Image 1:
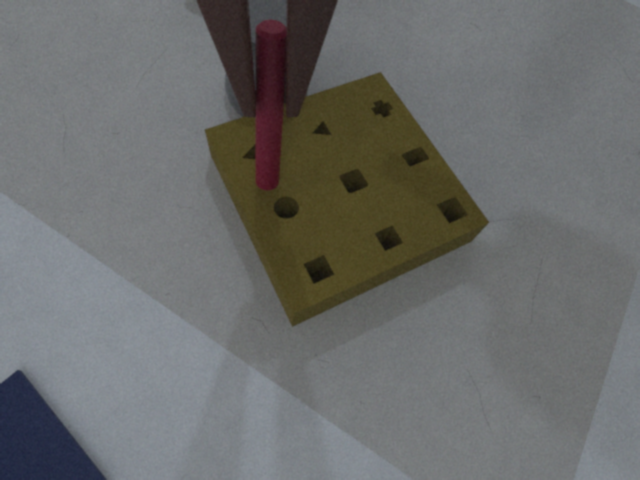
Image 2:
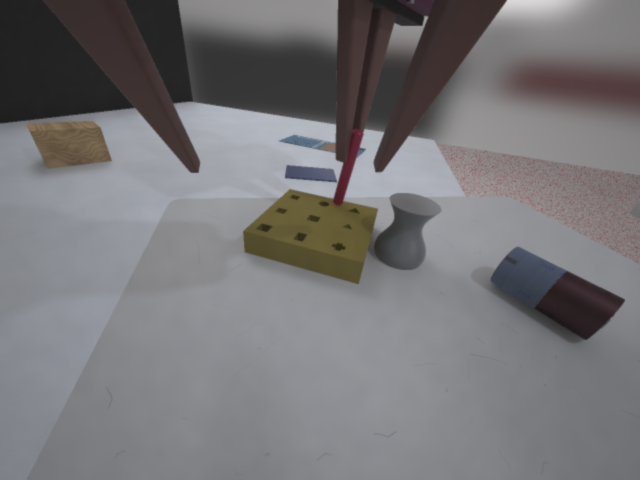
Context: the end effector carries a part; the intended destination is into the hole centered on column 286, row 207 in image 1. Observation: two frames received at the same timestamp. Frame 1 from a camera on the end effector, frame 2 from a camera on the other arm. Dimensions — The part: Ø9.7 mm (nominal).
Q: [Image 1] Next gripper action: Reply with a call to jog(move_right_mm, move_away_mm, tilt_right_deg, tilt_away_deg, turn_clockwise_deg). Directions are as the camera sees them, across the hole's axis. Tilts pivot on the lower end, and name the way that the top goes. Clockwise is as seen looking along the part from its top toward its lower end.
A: jog(7.7, -10.2, -3, -9, 0)

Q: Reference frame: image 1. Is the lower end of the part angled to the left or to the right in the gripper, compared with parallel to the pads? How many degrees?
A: left, 3.0°

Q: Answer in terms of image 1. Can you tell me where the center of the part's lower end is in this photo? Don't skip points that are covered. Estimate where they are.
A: (267, 183)

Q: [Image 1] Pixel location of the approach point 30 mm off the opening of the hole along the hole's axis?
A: (287, 166)

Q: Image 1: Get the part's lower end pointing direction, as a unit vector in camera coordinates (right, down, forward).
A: [-0.12, 0.58, 0.81]

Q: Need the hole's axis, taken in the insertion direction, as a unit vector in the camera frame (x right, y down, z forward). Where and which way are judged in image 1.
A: [-0.08, 0.44, 0.90]

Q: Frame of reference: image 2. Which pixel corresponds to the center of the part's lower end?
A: (337, 203)

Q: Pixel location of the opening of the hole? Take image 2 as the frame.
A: (323, 203)

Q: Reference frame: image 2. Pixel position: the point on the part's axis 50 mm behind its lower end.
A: (351, 153)

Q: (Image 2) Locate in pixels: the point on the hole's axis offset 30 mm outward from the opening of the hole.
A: (327, 173)

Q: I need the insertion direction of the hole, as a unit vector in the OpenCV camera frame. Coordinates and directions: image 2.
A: [-0.10, 0.83, 0.55]

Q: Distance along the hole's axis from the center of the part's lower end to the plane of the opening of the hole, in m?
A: 0.0024 m

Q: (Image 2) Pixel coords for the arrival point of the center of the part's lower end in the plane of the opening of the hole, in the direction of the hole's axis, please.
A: (337, 205)

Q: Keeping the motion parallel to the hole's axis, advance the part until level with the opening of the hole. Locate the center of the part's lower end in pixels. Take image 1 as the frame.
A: (267, 186)

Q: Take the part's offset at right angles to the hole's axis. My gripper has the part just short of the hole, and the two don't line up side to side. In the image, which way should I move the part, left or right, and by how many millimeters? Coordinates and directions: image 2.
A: Left, 12.8 mm

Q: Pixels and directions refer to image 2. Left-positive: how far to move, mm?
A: 12.8 mm
